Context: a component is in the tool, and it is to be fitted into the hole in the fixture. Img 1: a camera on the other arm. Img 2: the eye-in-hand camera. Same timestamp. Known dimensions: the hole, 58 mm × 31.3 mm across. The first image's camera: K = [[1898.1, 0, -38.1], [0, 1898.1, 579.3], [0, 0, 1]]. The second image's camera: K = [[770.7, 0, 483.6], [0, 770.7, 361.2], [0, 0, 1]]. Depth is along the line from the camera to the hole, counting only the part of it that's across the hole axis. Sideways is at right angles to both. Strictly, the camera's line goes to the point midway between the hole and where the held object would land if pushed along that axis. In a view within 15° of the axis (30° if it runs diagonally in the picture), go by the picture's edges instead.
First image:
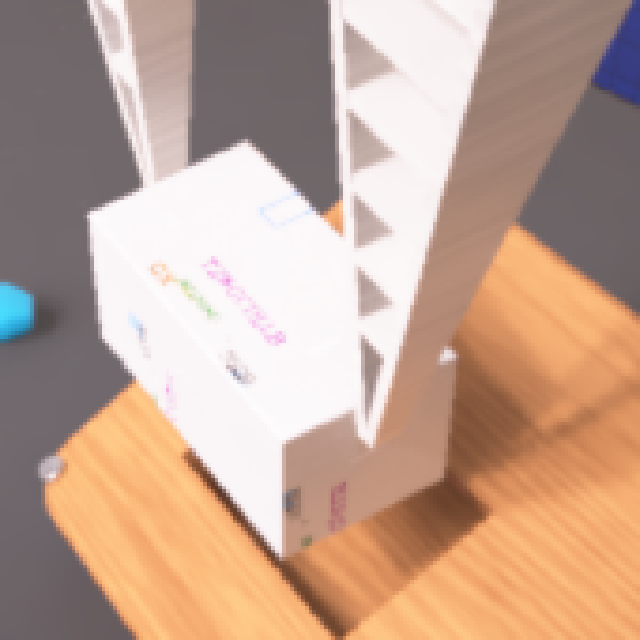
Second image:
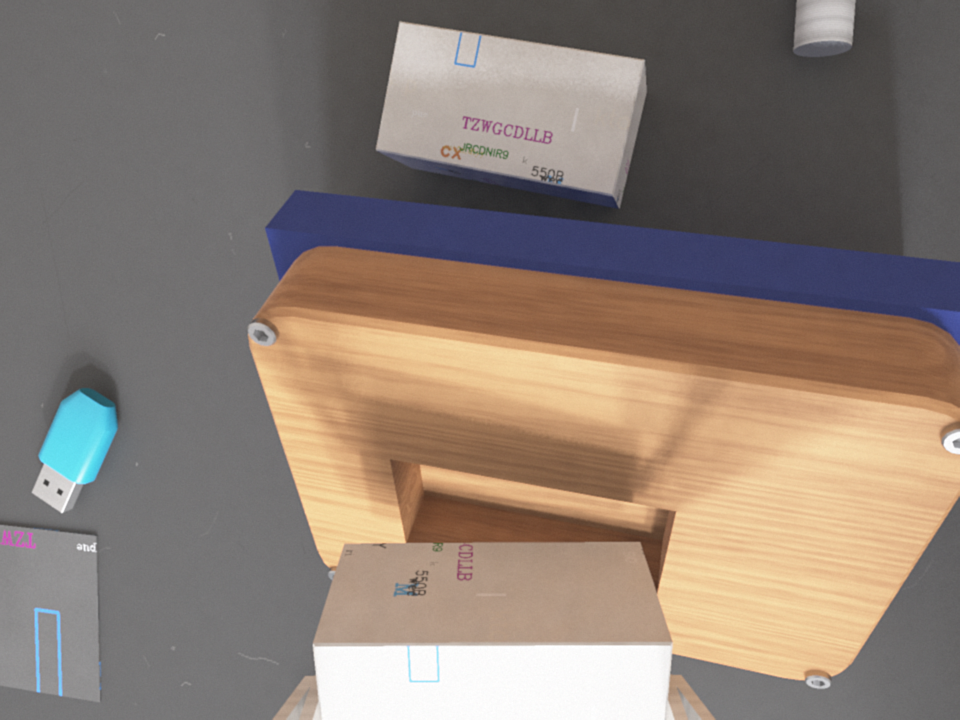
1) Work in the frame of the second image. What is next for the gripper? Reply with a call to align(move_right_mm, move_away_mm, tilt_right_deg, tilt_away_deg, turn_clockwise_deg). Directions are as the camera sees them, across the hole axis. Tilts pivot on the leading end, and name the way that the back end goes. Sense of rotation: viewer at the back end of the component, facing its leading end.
align(3.0, 0.2, -10, 26, 2)

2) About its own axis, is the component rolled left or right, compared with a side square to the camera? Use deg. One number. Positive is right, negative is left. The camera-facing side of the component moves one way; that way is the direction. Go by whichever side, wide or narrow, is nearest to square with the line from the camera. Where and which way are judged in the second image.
0

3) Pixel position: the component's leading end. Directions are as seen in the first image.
[265, 405]

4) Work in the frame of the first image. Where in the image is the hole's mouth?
[325, 482]

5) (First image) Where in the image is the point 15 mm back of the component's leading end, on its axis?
[264, 341]

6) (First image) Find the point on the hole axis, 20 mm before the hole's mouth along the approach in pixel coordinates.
[268, 413]

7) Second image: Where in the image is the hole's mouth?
[527, 529]

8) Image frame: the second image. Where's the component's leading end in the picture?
[492, 605]

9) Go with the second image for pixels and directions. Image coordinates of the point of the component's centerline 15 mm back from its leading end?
[492, 659]

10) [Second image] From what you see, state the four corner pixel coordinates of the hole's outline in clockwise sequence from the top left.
[389, 459], [676, 511], [657, 595], [405, 544]

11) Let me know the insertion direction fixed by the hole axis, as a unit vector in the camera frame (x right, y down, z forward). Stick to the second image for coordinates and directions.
[0.25, -0.68, 0.69]

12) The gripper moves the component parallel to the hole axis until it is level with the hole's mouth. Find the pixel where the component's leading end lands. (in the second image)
[513, 524]

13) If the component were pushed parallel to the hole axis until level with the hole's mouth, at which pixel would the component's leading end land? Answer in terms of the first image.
[319, 470]

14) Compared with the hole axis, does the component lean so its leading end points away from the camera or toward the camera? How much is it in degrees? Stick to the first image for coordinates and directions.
Away, 14 degrees

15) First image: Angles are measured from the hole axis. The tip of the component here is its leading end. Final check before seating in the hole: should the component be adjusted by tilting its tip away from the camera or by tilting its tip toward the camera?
It should be adjusted by tilting its tip 14° toward the camera.
